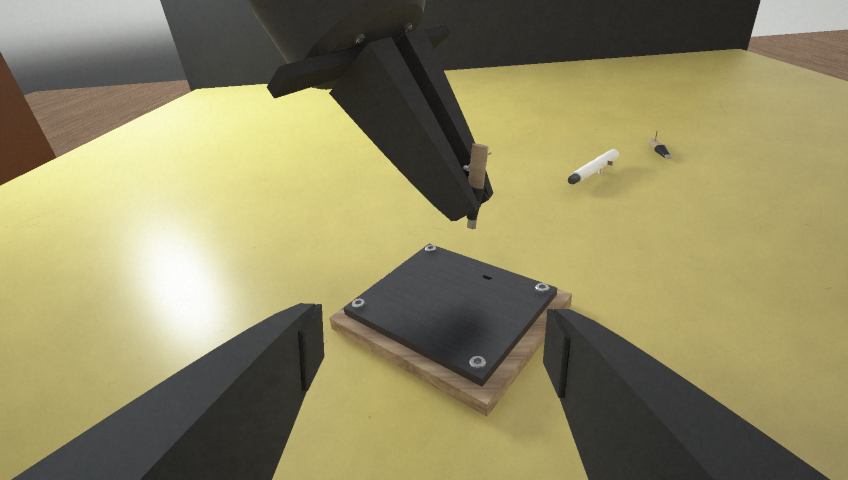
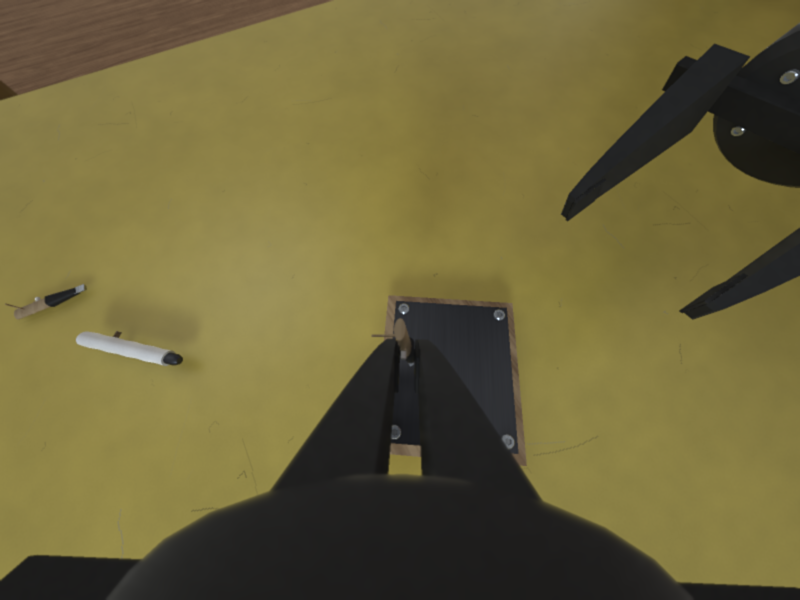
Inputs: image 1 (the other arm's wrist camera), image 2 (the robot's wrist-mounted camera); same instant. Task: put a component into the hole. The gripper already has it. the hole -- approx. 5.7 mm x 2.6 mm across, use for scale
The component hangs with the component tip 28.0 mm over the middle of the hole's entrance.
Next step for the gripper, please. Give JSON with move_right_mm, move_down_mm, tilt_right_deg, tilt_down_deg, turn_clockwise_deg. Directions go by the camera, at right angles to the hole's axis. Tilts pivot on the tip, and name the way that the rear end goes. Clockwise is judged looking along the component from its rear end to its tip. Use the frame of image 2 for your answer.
{"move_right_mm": -0.2, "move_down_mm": -8.7, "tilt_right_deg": 7, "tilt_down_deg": 5, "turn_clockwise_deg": 3}
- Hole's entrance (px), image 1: (486, 277)
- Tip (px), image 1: (470, 227)
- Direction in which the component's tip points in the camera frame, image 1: [-0.06, 0.88, 0.47]
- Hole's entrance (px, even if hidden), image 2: (410, 354)
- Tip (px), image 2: (411, 361)
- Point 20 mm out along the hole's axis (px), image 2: (410, 347)
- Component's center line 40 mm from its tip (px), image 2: (400, 331)
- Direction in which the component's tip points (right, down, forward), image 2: [0.13, 0.46, 0.88]
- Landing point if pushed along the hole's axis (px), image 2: (410, 369)
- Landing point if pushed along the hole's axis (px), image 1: (472, 273)
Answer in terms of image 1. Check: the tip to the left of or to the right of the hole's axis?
Left
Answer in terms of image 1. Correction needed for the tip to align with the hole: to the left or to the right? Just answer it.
Right
